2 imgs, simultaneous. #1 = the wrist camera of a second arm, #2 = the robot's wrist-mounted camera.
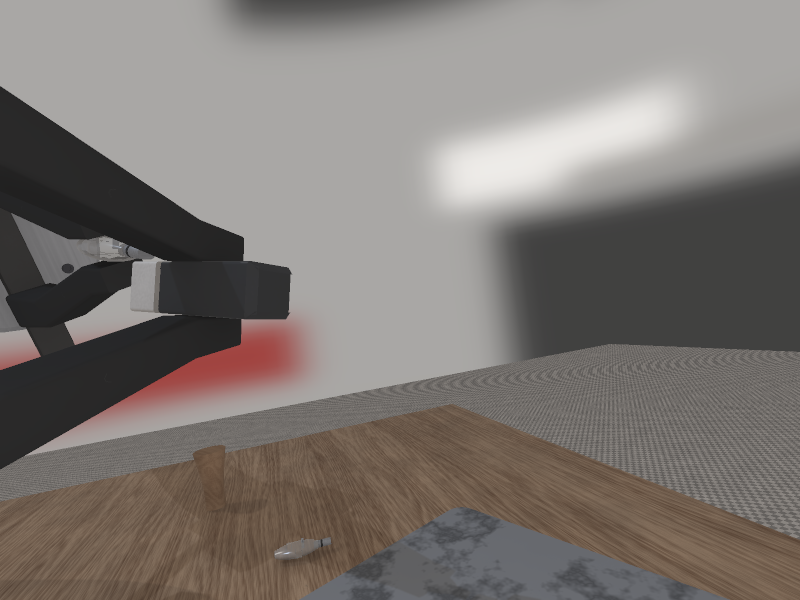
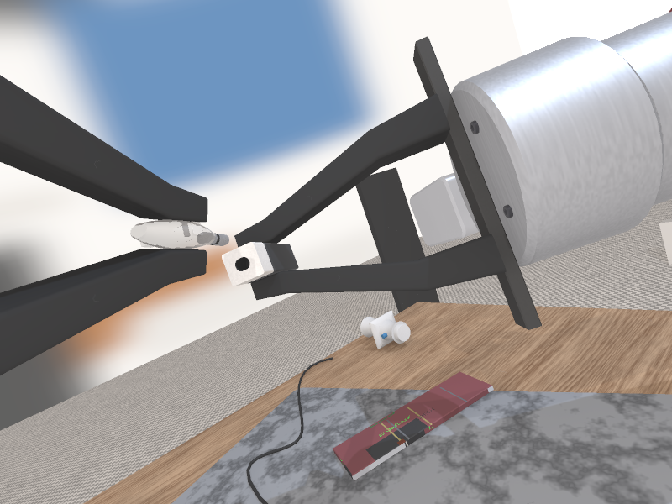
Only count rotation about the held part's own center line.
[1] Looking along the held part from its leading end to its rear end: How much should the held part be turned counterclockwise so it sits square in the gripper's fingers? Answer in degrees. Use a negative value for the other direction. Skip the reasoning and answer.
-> 20
